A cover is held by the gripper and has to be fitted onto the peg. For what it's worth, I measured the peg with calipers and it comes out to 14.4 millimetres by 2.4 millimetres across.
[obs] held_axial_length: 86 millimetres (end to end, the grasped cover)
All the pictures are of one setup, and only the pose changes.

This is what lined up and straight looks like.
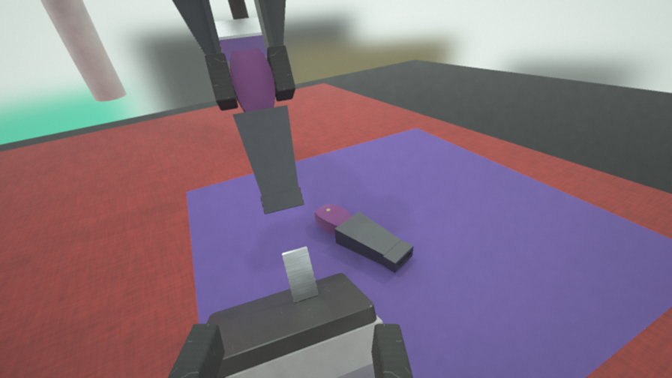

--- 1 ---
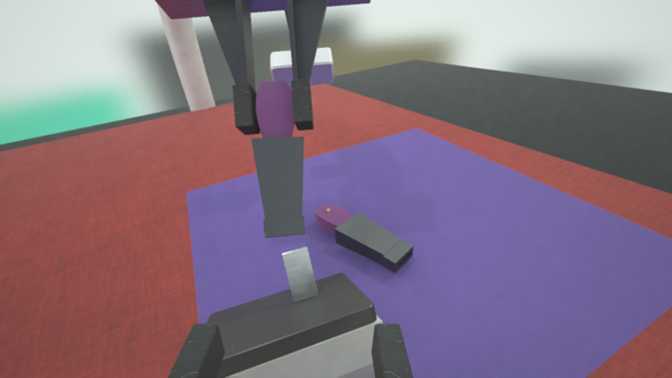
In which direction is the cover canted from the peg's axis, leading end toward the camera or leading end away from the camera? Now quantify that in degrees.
4 deg toward
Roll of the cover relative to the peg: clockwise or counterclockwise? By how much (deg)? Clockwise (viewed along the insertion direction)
2 deg clockwise
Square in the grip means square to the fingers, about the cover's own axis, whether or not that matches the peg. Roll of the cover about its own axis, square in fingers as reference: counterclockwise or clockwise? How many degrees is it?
11 deg counterclockwise
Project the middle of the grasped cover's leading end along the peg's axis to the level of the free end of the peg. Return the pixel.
[288, 250]
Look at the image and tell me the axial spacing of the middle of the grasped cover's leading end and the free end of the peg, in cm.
0.89

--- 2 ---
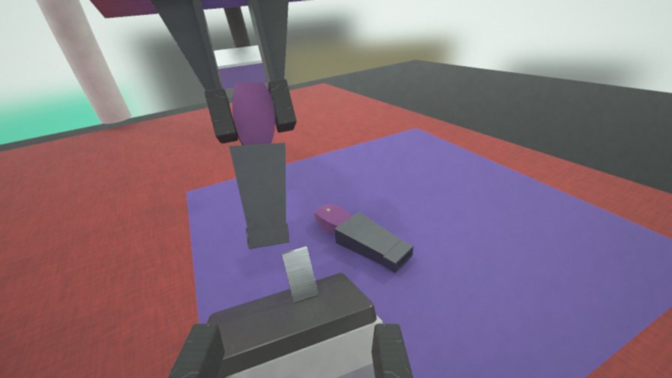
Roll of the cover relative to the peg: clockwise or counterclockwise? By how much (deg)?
4 deg counterclockwise
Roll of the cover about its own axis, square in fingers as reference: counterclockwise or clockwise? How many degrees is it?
4 deg counterclockwise
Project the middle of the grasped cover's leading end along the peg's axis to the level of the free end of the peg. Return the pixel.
[271, 256]
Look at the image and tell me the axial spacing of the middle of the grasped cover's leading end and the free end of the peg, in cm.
0.67

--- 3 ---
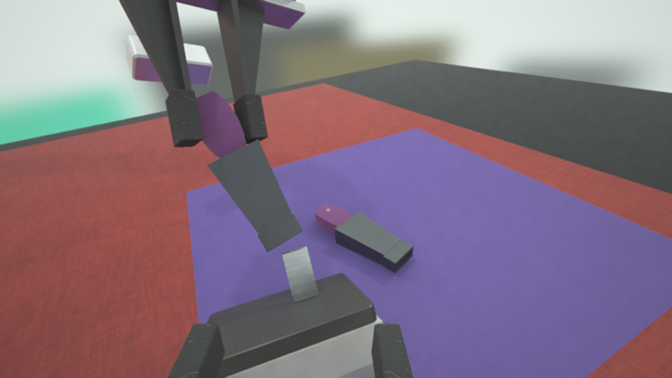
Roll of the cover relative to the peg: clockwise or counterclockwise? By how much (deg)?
2 deg counterclockwise
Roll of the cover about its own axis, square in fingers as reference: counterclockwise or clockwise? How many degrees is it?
26 deg clockwise
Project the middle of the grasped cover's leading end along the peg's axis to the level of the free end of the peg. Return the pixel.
[287, 252]
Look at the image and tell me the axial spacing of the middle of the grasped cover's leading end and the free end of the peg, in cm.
0.67

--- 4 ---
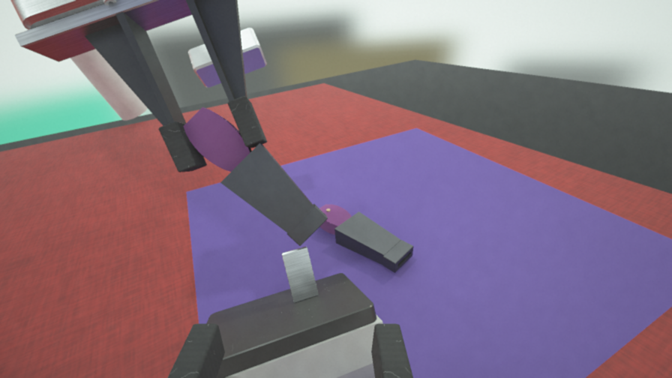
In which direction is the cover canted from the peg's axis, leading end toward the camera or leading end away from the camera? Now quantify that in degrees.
3 deg away
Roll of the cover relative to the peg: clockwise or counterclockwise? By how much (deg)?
9 deg clockwise
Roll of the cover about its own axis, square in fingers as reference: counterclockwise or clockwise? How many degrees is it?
1 deg counterclockwise
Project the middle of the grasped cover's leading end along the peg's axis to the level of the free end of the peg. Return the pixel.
[316, 243]
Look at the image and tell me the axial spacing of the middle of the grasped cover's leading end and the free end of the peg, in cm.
0.75

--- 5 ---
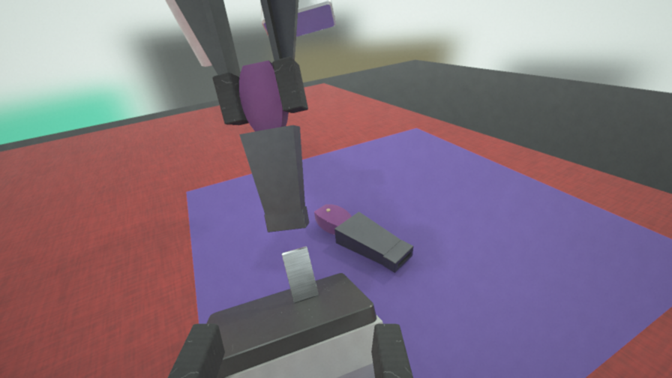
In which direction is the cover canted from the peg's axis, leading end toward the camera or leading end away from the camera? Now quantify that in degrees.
7 deg away
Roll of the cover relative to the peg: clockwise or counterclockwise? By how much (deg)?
22 deg clockwise
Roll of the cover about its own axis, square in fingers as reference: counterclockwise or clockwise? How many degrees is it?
0 deg
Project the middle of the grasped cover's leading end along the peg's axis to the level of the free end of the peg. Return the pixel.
[294, 249]
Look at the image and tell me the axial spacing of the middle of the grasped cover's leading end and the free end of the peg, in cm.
1.27
